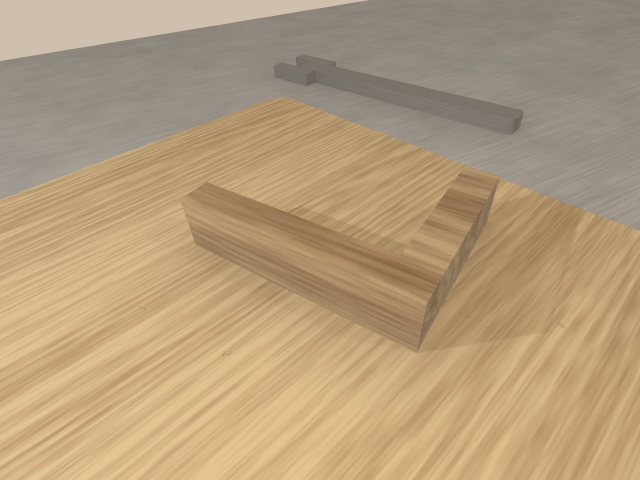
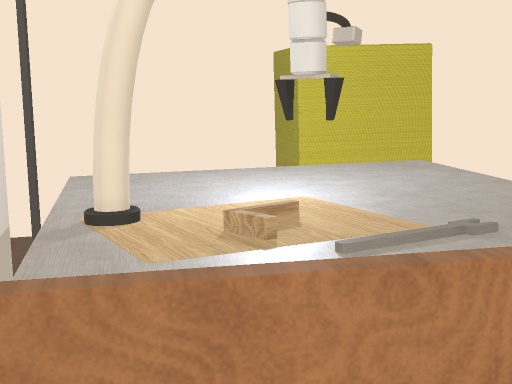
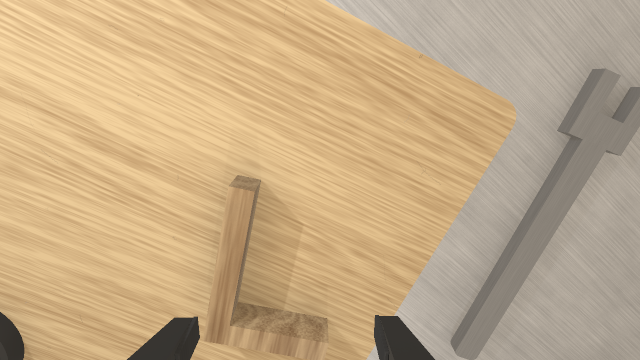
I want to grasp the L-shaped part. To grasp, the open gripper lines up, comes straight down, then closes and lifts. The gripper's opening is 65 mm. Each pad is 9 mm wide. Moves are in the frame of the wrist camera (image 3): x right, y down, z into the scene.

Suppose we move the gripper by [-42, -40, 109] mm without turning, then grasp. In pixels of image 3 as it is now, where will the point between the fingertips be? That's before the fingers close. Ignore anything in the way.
[240, 201]

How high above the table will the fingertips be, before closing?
41 mm

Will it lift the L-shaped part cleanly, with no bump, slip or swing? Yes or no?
No

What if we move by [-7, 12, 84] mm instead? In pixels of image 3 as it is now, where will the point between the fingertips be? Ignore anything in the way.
[288, 287]

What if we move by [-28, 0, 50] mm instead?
[241, 285]

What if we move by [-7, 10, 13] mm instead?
[274, 336]

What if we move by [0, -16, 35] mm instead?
[293, 262]

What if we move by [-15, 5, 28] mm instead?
[259, 311]
